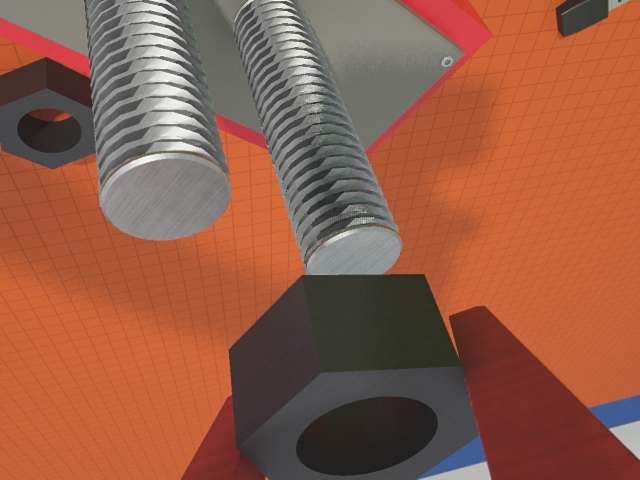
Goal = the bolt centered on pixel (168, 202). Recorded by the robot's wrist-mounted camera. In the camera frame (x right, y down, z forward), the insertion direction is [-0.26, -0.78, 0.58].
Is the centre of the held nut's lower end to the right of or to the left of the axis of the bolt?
Right
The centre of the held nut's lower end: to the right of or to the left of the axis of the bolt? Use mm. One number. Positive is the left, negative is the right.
-25.1
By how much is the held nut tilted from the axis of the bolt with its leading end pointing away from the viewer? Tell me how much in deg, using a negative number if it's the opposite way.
+11
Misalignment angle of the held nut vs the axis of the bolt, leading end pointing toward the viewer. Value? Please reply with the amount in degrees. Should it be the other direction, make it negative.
-11
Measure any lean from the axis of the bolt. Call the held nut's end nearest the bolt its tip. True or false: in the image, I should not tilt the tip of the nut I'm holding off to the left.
False
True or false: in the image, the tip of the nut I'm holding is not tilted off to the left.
True
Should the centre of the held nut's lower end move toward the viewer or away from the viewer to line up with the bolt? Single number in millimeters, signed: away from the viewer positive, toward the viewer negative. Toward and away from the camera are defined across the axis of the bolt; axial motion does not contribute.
-24.4
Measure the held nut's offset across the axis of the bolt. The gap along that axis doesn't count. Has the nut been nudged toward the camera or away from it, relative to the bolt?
Away from it
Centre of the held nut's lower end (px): x=344, y=344
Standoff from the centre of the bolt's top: 24.1 mm
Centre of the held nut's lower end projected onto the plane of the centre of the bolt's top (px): x=312, y=246
